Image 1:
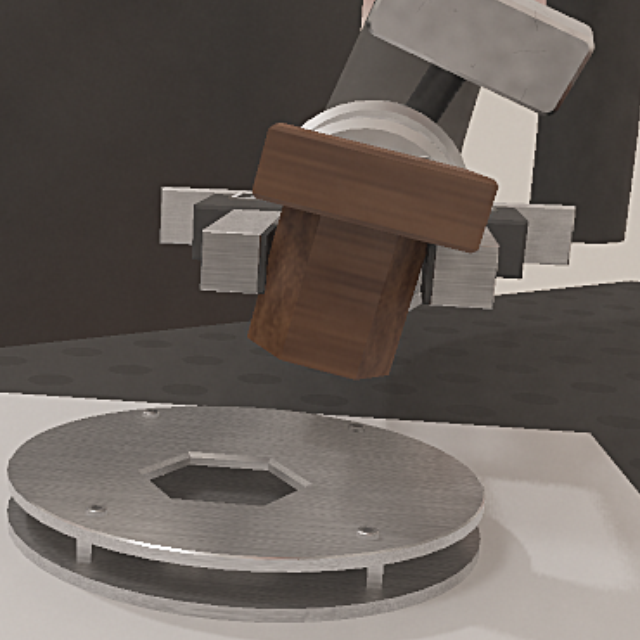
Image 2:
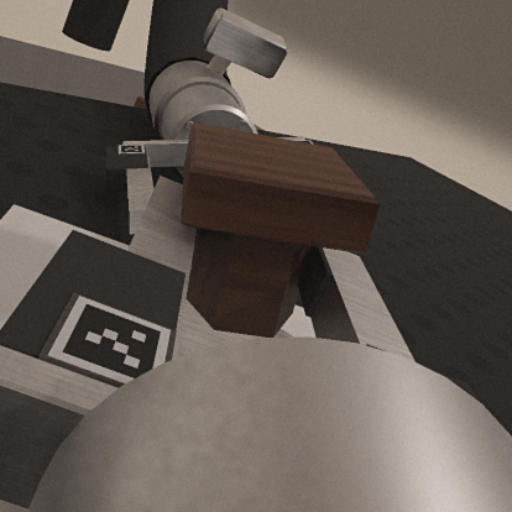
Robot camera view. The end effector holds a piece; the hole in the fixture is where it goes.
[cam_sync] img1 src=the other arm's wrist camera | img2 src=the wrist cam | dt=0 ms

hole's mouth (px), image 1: (223, 477)
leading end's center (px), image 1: (317, 356)
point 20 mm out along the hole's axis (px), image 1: (228, 393)
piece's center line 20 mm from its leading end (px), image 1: (342, 270)
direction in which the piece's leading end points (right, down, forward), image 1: [-0.23, 0.93, 0.27]
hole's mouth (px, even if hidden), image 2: (257, 393)
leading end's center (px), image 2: (239, 305)
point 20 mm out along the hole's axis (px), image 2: (283, 342)
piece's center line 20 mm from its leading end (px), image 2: (253, 244)
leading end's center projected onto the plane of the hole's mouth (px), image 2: (202, 382)
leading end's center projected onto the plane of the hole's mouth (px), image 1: (308, 478)
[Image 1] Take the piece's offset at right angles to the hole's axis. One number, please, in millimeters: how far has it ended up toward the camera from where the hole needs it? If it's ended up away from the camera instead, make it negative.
-3.1 mm
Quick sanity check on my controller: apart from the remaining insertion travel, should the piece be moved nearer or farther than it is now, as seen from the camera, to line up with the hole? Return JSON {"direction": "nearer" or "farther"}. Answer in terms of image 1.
{"direction": "nearer"}
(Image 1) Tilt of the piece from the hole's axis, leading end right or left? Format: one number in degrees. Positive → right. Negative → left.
-12
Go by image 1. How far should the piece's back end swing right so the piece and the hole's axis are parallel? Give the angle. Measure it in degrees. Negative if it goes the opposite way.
-12
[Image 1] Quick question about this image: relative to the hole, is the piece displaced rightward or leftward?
It's displaced rightward.
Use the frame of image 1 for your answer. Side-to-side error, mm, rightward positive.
19.4 mm
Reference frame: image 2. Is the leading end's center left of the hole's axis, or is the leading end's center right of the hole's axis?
left
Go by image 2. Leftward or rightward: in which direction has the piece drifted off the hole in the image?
Leftward
